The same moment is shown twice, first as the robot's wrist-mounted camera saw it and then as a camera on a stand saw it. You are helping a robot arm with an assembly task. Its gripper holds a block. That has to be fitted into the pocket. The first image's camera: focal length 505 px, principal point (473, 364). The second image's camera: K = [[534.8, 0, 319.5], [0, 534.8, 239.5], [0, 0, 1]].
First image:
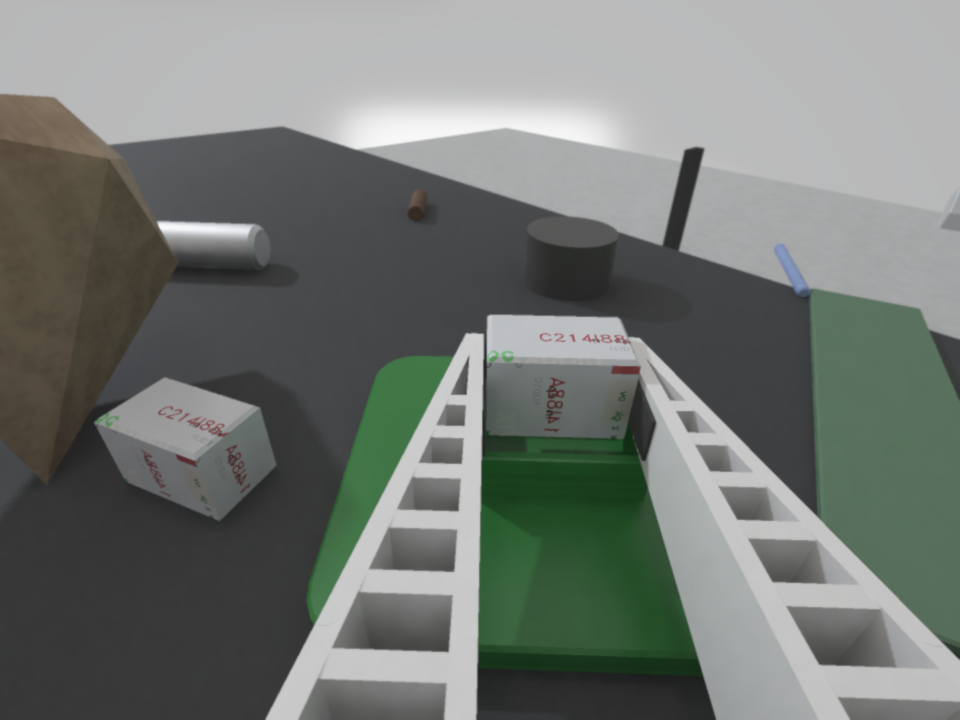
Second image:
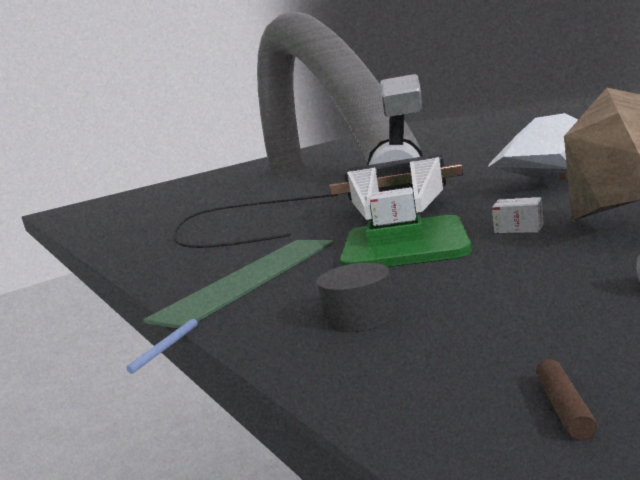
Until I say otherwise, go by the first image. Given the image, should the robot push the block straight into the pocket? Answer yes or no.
Yes. It's lined up and straight, so slide it straight in.
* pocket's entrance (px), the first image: (555, 418)
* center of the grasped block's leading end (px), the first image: (549, 412)
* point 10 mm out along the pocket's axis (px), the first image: (560, 382)
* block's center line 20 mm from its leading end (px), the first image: (559, 336)
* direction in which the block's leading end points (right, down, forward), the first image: [-0.01, 0.83, 0.56]
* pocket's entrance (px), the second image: (393, 222)
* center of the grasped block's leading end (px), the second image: (395, 220)
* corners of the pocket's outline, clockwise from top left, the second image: (370, 221), (417, 215), (417, 223), (369, 229)
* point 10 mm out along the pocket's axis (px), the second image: (391, 208)
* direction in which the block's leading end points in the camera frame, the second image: [0.18, 0.95, 0.26]
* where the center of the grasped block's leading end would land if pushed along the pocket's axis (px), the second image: (395, 222)
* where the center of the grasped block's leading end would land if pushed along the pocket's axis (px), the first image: (549, 416)
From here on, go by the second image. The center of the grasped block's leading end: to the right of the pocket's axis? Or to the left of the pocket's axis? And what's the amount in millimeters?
right, 1.4 mm
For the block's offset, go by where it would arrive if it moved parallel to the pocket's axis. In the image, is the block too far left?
No
